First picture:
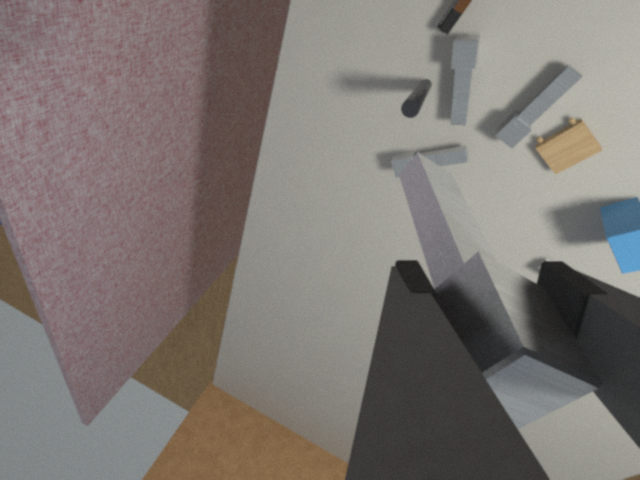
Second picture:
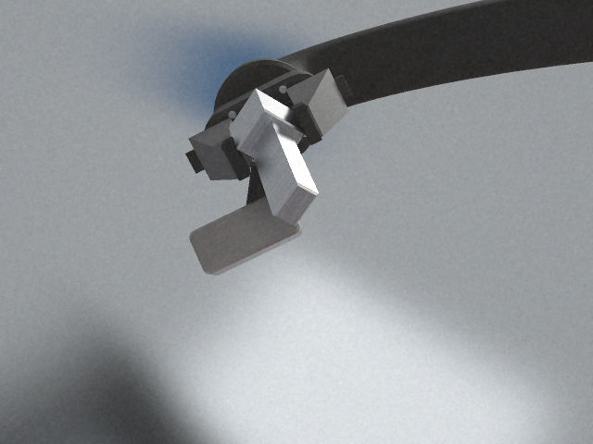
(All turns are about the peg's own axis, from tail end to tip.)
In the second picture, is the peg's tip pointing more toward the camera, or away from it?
toward

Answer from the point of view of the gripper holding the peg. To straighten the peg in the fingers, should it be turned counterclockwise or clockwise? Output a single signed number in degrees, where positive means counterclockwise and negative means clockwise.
31

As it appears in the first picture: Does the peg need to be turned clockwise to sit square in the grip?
no

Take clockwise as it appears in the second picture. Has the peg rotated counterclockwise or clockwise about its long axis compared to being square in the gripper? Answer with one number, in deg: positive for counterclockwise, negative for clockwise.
31

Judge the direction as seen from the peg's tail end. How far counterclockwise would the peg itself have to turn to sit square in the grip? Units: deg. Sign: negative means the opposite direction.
31
